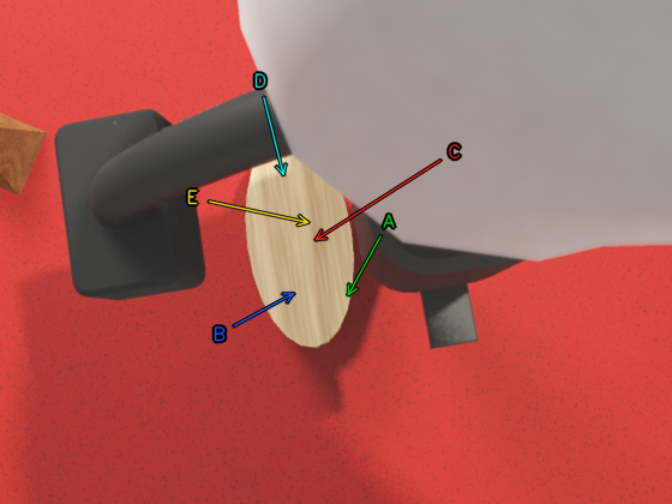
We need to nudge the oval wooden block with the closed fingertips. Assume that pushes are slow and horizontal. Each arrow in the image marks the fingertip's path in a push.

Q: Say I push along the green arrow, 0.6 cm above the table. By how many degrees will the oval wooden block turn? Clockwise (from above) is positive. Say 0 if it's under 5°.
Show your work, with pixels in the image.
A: The push goes from (380, 235) to (348, 294).
In the image, it goes mostly down.
The center of mass is at (301, 244). Projected to the push's height, it's at (302, 248).
The push's line passes right of the center of mass.
Pushing down, right of the center of mass, turns it clockwise.
Answer: 19
